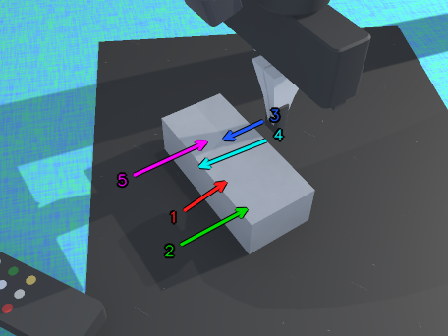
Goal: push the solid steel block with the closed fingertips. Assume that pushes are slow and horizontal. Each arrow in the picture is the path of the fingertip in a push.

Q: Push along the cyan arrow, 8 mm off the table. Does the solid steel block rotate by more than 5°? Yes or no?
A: Yes

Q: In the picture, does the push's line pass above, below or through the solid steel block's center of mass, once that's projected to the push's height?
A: Above it

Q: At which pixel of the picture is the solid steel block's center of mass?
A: [233, 167]

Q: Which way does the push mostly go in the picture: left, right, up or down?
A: left
